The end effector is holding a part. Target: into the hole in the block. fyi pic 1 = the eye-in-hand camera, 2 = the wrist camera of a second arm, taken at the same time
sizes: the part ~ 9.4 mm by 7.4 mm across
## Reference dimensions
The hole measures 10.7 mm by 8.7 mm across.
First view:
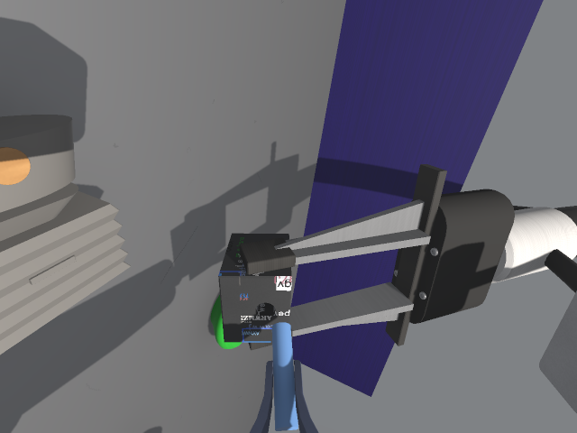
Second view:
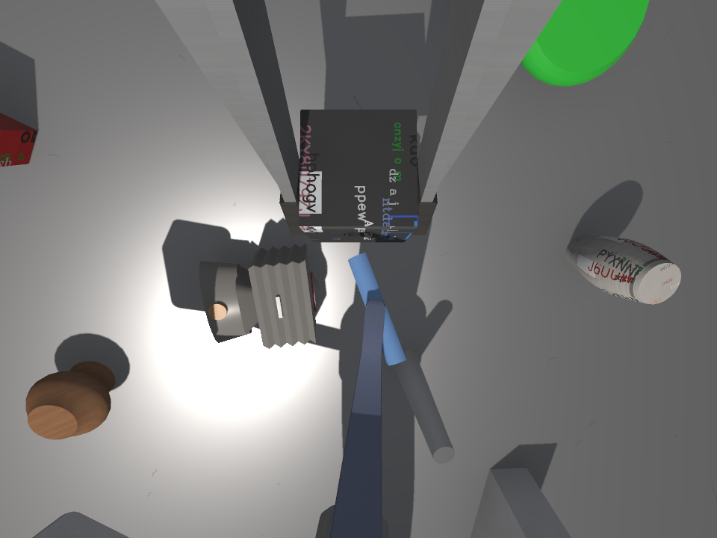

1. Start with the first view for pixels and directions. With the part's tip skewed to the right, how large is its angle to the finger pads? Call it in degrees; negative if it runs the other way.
-3
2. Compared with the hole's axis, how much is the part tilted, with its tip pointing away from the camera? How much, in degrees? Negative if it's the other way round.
-20
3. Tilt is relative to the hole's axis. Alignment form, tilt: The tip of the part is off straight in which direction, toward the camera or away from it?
The tip is off straight by 20° toward the camera.
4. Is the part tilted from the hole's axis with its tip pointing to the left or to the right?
left
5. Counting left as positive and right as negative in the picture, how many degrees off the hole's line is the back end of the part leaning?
-3°
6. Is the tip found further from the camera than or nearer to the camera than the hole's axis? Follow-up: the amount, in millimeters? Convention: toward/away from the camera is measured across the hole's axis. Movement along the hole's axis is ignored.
further, 1.0 mm
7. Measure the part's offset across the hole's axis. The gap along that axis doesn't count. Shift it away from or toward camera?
Toward
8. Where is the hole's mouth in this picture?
(265, 310)
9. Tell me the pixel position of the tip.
(281, 326)
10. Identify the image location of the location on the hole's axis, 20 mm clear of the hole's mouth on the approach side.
(263, 340)
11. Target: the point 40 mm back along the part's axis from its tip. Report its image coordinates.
(286, 422)
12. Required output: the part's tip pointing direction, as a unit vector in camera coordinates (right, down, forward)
[-0.07, -0.70, 0.71]
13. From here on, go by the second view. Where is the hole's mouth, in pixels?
(356, 234)
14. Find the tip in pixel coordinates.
(359, 256)
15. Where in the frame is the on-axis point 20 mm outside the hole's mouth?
(356, 282)
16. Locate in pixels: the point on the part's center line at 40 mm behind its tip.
(396, 355)
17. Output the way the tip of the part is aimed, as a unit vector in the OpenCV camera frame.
[-0.35, -0.93, 0.12]
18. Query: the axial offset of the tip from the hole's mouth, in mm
10.0 mm
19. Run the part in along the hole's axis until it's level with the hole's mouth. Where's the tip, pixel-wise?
(359, 230)
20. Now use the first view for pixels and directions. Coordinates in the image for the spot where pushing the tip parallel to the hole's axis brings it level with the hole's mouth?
(281, 312)
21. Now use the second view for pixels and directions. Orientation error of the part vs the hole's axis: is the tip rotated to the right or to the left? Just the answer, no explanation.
left
